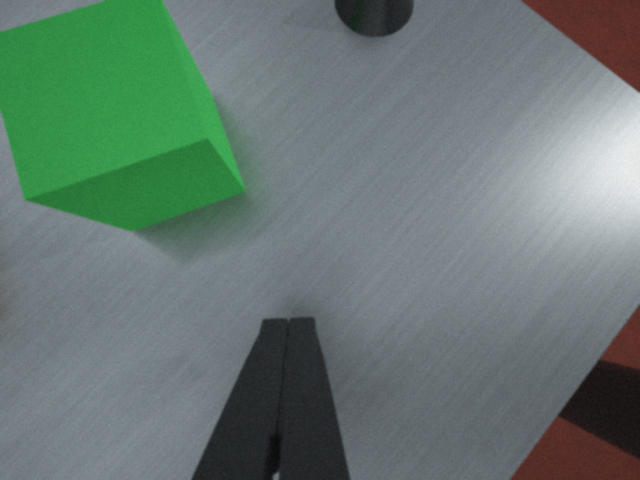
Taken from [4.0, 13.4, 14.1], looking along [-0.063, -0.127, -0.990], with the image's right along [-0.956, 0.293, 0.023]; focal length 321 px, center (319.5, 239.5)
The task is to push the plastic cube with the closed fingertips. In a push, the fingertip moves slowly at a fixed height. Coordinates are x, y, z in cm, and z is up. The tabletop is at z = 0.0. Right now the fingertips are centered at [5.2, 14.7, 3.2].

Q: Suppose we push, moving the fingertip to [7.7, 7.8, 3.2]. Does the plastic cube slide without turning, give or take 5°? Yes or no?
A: Yes

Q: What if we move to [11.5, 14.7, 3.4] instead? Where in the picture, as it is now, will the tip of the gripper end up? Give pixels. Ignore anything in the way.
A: [92, 395]

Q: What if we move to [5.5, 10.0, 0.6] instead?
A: [254, 219]

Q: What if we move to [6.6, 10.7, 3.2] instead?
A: [216, 232]

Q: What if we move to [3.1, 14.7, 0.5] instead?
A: [340, 308]
